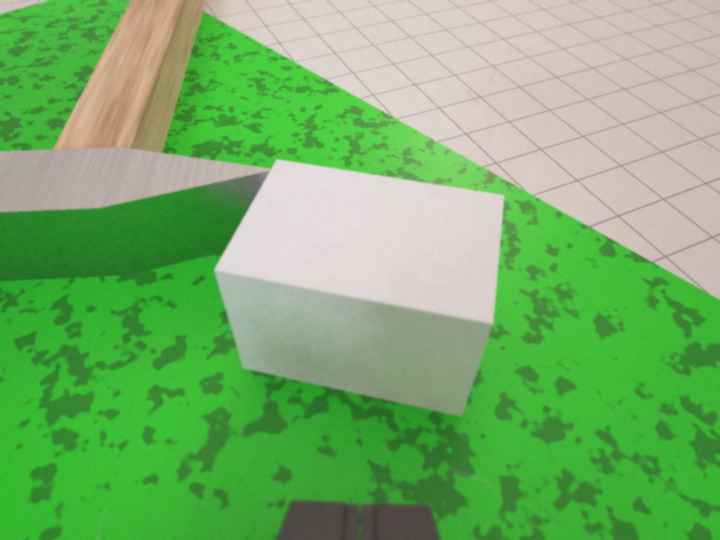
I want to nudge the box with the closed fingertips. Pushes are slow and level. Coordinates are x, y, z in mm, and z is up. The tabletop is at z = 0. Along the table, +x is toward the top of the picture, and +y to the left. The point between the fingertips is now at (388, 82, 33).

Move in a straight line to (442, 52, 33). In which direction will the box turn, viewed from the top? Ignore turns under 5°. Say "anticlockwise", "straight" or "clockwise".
anticlockwise

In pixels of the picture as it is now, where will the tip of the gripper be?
(486, 289)

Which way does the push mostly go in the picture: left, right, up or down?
up

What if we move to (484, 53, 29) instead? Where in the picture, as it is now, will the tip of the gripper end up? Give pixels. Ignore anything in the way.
(458, 188)

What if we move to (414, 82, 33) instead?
(359, 396)
